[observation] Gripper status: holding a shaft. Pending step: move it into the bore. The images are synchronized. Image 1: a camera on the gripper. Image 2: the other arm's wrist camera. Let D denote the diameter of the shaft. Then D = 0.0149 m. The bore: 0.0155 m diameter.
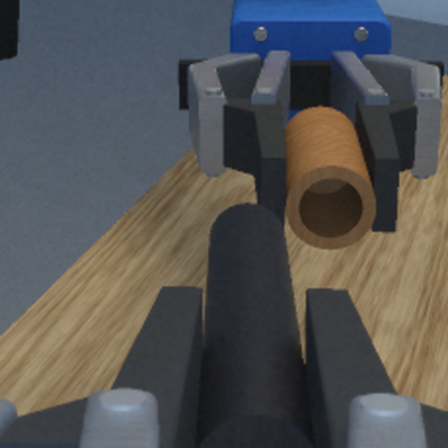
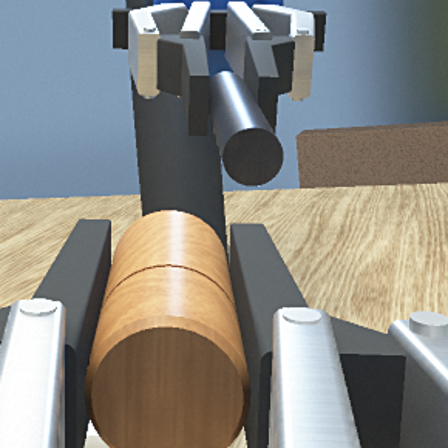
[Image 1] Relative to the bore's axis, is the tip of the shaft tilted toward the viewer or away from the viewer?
away
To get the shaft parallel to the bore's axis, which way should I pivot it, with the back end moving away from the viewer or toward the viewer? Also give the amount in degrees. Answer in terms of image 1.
4° away
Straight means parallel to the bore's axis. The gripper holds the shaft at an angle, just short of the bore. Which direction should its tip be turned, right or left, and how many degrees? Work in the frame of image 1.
Right, 2 degrees
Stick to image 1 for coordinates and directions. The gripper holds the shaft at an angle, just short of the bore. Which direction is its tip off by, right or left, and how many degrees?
Left, 2 degrees
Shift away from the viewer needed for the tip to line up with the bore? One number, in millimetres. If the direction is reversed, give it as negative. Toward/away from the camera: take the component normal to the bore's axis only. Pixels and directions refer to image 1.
14
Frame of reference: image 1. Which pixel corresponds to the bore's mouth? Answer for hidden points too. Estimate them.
(330, 208)
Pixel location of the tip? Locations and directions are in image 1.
(247, 239)
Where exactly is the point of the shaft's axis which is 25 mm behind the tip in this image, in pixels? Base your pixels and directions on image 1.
(249, 286)
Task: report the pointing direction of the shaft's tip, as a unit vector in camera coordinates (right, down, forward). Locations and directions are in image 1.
[0.02, -0.28, 0.96]
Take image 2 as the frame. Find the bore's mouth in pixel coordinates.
(169, 265)
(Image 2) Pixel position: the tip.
(252, 157)
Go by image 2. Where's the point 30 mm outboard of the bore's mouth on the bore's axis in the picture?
(170, 223)
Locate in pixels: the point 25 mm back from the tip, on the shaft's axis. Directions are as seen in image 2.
(242, 133)
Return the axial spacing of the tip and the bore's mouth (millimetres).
49
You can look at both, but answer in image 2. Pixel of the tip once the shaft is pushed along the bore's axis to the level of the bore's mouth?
(276, 207)
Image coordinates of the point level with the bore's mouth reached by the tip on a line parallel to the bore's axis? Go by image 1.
(249, 160)
